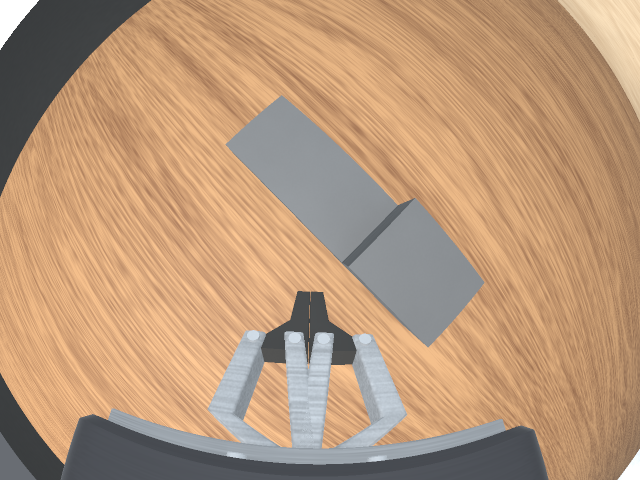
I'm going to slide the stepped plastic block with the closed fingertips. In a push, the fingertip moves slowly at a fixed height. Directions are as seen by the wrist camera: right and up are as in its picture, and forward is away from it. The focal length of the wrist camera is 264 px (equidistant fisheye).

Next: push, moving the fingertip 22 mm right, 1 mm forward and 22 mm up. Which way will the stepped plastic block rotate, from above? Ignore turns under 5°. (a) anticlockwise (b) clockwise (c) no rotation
c

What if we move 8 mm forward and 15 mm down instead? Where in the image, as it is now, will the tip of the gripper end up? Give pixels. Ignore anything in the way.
[310, 326]

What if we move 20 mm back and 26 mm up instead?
[308, 243]

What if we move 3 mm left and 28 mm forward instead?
[306, 287]

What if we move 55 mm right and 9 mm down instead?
[426, 315]

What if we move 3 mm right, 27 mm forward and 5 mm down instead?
[317, 297]
